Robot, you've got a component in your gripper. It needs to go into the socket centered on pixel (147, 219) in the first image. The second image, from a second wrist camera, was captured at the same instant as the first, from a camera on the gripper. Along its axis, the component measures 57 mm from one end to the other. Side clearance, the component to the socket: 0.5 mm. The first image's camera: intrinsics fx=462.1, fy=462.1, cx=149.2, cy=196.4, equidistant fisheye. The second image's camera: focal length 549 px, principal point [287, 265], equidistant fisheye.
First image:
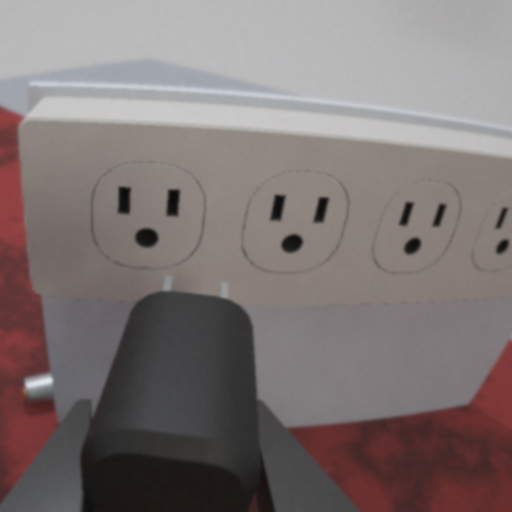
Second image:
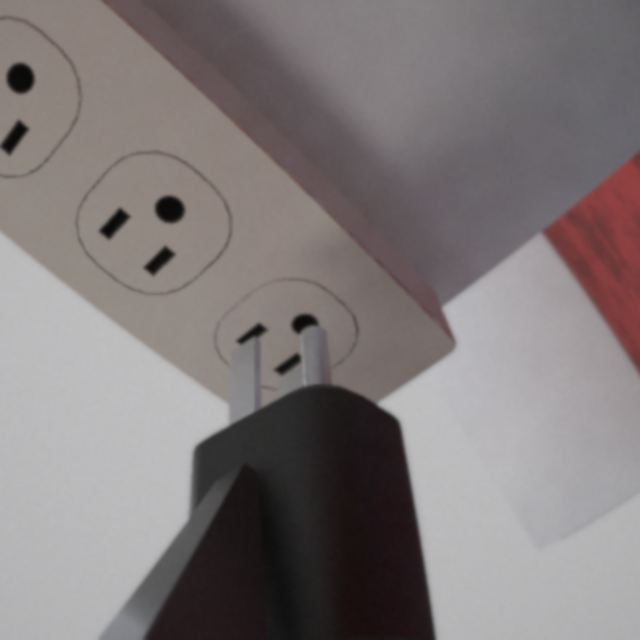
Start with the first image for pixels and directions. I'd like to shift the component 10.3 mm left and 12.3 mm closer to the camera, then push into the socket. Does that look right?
No. Tilt the component's tail end 7.7° right and 8.2° farther from the camera, pivoting on its tip. Then make that move, and guide it straight in.
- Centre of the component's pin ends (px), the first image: [193, 308]
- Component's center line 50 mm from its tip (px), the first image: [168, 480]
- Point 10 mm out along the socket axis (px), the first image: [147, 239]
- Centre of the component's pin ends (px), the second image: [289, 347]
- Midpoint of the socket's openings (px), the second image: [286, 338]
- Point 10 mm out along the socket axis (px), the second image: [287, 366]
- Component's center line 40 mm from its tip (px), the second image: [300, 559]
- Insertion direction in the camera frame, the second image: [-0.03, -0.51, 0.86]
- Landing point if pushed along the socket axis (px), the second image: [286, 281]
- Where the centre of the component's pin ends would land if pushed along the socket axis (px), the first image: [187, 255]
